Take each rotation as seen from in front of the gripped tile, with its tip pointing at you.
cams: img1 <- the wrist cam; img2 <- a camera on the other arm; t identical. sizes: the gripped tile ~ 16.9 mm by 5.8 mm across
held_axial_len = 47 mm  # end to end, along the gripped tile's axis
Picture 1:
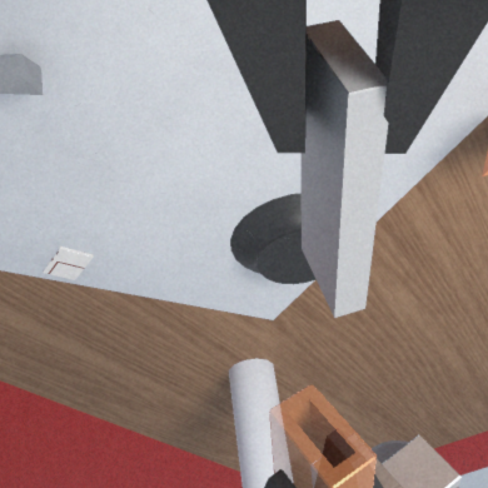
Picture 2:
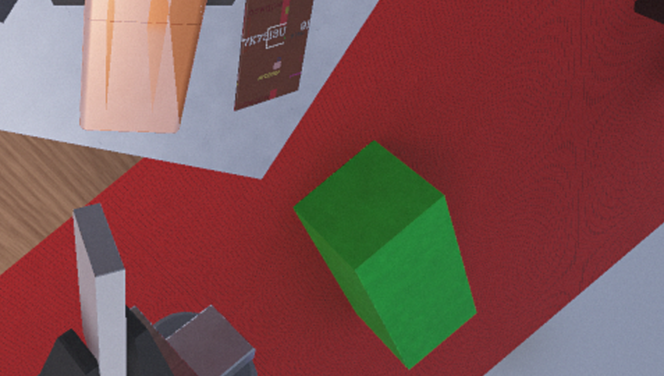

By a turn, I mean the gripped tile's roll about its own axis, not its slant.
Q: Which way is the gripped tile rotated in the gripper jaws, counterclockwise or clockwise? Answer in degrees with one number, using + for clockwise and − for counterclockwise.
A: +21

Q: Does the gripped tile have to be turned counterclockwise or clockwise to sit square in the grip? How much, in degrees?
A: 21° counterclockwise

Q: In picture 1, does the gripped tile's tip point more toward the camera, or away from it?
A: Away
